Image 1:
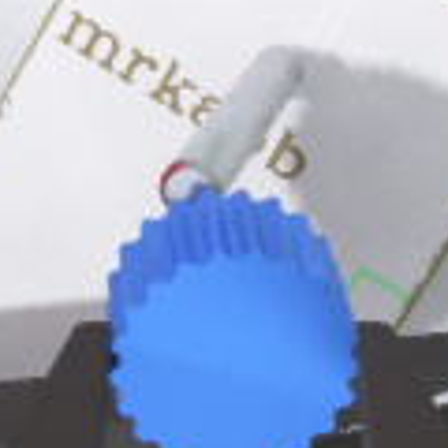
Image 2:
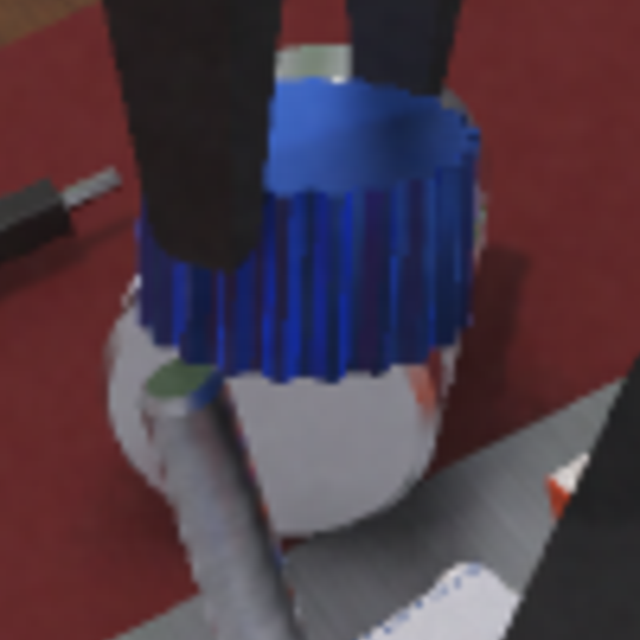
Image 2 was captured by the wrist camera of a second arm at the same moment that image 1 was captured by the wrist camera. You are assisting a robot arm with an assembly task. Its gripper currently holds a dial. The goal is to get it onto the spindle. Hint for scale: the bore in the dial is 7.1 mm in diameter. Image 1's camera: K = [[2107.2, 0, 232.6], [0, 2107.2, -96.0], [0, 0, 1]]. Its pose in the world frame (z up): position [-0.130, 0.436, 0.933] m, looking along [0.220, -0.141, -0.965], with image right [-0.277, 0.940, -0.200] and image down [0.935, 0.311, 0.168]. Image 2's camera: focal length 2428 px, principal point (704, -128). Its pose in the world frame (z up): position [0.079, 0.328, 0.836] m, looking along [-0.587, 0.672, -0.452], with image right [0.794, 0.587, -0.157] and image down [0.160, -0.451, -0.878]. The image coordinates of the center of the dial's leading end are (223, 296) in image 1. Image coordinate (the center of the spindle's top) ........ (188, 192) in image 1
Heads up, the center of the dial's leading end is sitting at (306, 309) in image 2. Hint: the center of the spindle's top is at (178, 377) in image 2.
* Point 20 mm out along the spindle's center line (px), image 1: (142, 255)
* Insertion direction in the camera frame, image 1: [0.20, -0.17, 0.97]
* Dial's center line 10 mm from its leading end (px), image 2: (310, 182)
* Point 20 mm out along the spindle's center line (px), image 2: (106, 157)
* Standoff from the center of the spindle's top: 4.0 mm
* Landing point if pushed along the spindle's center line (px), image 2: (318, 351)
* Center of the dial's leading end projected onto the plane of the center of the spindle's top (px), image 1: (231, 283)

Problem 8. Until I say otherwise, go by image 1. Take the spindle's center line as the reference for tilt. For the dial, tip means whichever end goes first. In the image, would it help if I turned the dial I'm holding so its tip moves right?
Yes

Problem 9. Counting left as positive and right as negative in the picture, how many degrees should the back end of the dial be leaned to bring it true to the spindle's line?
17°

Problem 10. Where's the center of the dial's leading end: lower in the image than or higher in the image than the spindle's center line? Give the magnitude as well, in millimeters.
Lower, 9.6 mm

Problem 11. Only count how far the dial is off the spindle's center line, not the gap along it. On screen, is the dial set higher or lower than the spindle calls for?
lower

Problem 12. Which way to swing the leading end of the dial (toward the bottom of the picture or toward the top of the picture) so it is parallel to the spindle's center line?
Down

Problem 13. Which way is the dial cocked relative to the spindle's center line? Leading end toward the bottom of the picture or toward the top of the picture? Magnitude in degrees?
Up, 7 degrees
